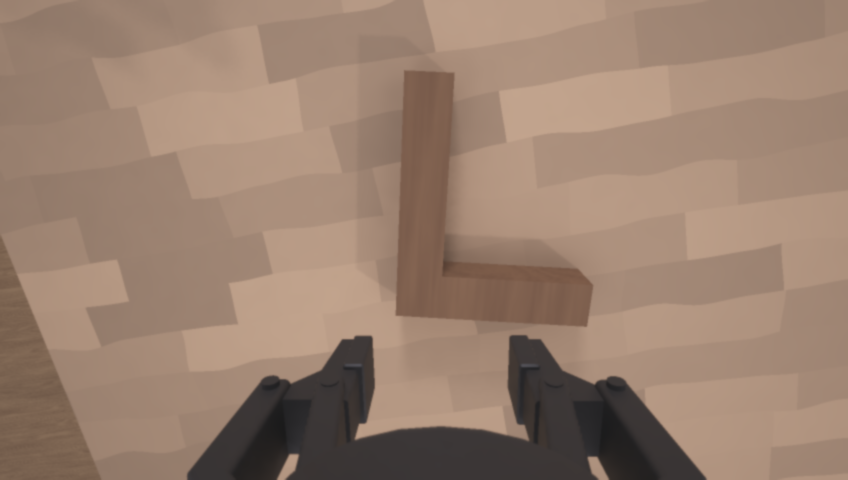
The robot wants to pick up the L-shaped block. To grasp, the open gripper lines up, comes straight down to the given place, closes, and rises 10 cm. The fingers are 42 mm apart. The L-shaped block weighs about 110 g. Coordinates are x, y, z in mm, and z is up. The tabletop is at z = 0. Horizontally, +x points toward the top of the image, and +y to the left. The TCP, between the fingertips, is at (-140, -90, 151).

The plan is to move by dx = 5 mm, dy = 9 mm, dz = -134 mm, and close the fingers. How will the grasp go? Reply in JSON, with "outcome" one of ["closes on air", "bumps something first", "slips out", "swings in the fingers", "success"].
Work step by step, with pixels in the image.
Open fingertips: (388, 239) and (459, 238)
Their height above the table: 17 mm
Way in: clear.
The fingers overlap it by 13 mm from their tips.
Width at the pads: 26 mm
Once gripped, the pads press on it head-on.
Weight: about 110 g
Center of mass: (458, 235), 22 mm horizontally from the middle of where it's gripped
The pads can hold that.
Answer: {"outcome": "success"}

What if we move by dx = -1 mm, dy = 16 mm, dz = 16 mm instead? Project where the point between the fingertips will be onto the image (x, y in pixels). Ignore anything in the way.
(384, 391)

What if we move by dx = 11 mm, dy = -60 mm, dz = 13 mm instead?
(657, 352)

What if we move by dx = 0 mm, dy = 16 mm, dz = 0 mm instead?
(390, 361)

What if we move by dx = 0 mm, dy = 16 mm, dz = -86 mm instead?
(407, 273)
